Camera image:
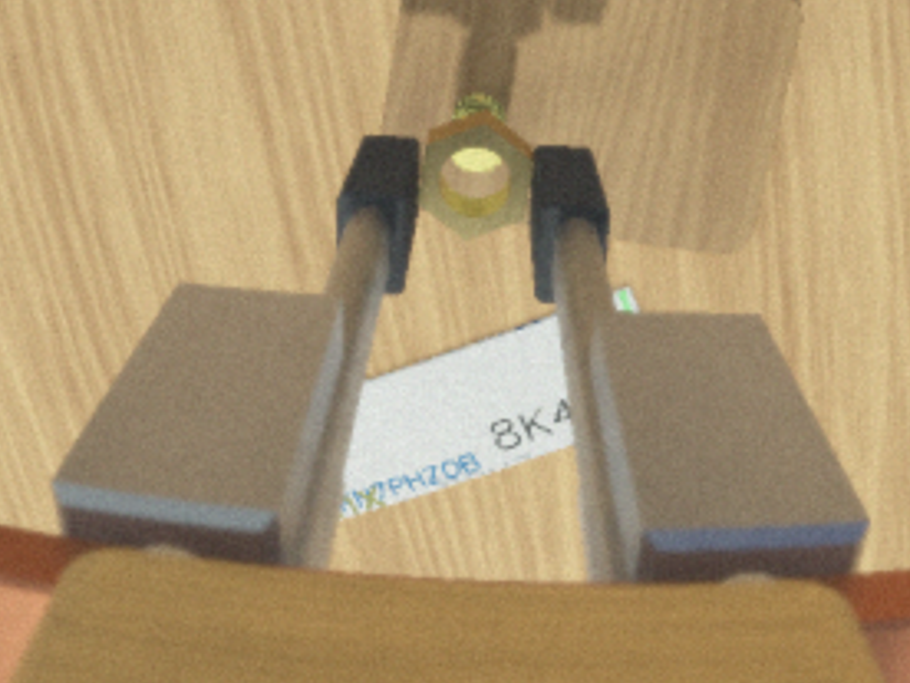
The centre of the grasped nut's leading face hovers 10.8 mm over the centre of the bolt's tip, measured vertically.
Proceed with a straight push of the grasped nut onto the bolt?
Yes. It's lined up and straight, so guide it straight on.
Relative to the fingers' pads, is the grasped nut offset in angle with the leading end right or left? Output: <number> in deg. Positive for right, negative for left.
0
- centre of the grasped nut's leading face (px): (476, 165)
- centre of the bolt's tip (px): (477, 145)
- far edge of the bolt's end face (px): (475, 172)
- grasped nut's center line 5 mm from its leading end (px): (475, 175)
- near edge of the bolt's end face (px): (478, 117)
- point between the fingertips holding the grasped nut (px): (475, 184)
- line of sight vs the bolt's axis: 17°
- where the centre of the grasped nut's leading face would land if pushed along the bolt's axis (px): (477, 145)
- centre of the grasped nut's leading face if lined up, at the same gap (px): (476, 165)
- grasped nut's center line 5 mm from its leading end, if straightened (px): (475, 175)
